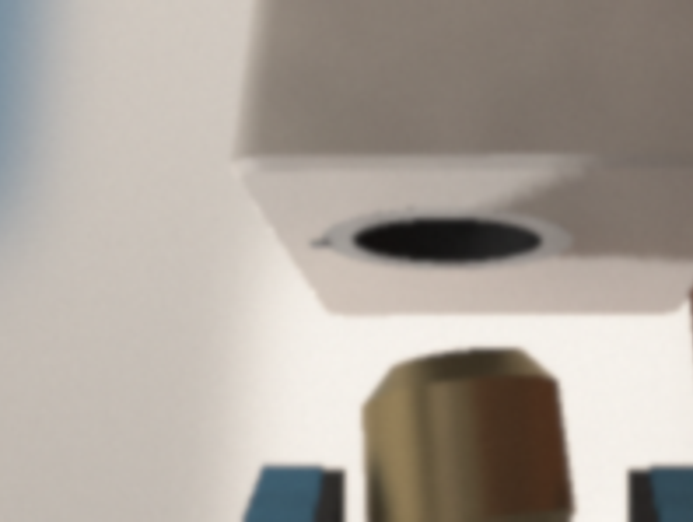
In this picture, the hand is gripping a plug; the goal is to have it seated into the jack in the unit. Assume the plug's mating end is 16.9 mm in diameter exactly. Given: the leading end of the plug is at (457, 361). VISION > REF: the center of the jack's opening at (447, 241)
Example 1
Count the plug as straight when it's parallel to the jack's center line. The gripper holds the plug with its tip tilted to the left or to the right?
The tip is tilted to the left.
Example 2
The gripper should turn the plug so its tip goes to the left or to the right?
So the tip goes to the right.
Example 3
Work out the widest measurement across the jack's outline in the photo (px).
192
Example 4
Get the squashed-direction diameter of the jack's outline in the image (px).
47
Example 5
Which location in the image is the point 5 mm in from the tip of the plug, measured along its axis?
(463, 430)
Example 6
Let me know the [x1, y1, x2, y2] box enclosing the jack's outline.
[350, 216, 542, 263]
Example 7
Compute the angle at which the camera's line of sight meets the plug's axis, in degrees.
82
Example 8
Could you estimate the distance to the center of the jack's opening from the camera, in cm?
11.7 cm
